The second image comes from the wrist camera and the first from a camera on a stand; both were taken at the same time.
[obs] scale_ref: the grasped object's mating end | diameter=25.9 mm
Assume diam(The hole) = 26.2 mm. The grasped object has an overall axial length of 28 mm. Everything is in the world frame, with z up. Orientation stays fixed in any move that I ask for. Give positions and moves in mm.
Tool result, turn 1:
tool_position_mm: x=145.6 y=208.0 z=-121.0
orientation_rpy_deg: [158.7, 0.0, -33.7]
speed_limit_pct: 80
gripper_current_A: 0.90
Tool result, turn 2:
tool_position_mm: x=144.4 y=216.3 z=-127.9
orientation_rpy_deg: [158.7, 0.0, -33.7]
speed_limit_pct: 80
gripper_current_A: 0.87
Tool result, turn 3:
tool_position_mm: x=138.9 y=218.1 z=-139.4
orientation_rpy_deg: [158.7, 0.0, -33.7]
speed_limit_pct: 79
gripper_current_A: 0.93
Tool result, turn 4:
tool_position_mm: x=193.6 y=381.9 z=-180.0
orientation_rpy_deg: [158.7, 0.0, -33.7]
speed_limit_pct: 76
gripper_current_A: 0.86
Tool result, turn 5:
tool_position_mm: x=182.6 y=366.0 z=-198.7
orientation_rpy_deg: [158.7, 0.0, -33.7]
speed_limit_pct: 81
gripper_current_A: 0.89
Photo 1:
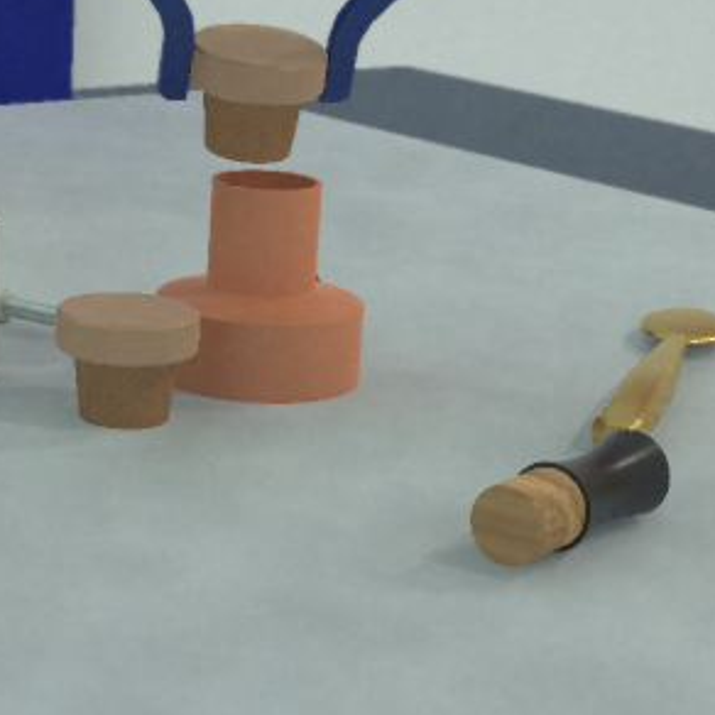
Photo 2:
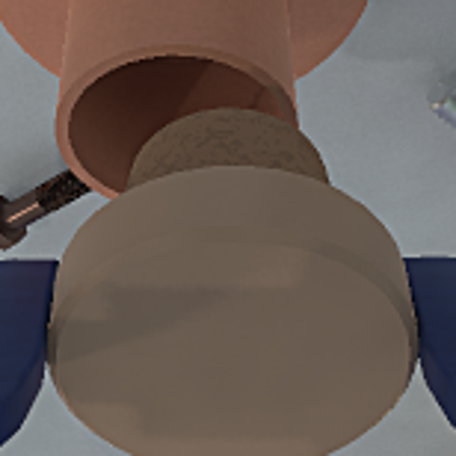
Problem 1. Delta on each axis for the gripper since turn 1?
x=37.0 y=158.0 z=-77.7
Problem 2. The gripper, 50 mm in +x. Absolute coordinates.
x=232.6 y=366.0 z=-198.7
